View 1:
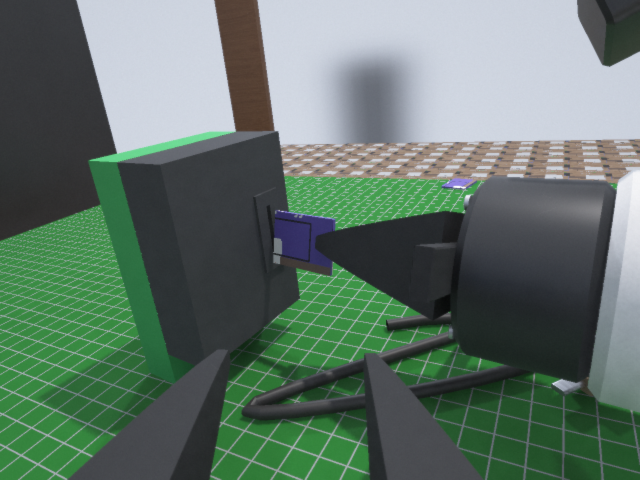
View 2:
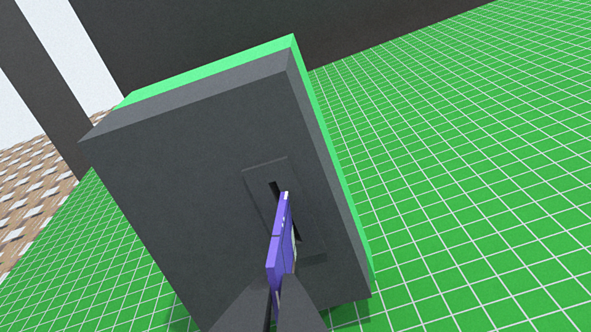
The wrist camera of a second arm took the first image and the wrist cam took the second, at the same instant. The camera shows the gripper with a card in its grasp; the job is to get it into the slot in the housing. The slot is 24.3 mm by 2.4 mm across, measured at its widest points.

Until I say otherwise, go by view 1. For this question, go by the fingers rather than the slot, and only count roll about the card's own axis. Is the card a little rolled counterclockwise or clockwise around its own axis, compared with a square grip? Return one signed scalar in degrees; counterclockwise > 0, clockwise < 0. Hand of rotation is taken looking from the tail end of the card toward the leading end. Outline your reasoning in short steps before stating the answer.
Across its leading end, its midline runs from [274, 262] to [276, 210]
Square in the fingers, that would run from [272, 262] to [278, 210]
So it's rolled about 6° counterclockwise
So: 6
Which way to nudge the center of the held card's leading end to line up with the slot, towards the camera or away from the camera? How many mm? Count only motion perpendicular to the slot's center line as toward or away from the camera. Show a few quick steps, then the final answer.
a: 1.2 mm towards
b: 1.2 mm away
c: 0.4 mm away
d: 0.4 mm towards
View 1: leading end at [275, 236], slot at [271, 230]
View 2: leading end at [289, 223], slot at [286, 213]
Let g be the gap along the axis, d the offset away from view 1's camera, and s the offset downward in view 1
s ≈ 2.4 mm
In view 1 it looks 2.0 mm out along the axis: 0.78 g + 0.63 d = 2.0
In view 2 it looks 1.2 mm across the axis (right is positive): 1.0 d - 0.01 s = 1.2
Solving: g = 1.6 mm, d = 1.2 mm
So: a
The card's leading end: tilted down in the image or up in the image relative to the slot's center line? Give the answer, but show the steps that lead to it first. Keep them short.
Leading end at [275, 236]
20 mm back along its center line: [310, 243]
If it were straight, that would be at [311, 242]
The difference has a component of 1.2 px down in the image
At about 2.32 px/mm, that's 1.2 / 2.32 = 0.5 mm
Its tail end leans asin(0.5 / 20) = 1° that way, so its leading end points up in the image
So: up
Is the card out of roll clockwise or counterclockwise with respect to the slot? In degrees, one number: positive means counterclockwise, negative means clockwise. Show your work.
Across its leading end, its midline runs from [274, 262] to [276, 210]
Matched to the slot, that would run from [278, 260] to [272, 211]
So it's rolled about 14° clockwise
So: -14
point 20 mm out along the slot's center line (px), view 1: [307, 236]
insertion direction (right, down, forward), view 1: [-0.82, -0.13, 0.55]
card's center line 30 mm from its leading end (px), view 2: [277, 297]
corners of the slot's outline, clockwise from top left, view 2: [267, 183], [275, 180], [303, 242], [295, 244]
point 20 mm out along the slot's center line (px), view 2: [281, 256]
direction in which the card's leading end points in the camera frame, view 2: [0.09, -0.50, 0.86]
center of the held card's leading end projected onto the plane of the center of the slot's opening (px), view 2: [289, 220]
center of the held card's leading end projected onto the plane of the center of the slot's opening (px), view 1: [272, 236]
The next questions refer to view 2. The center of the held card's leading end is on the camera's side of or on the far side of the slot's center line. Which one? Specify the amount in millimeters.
far side, 2.4 mm
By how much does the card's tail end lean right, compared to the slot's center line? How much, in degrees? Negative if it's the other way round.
-3
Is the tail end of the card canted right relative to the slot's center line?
no
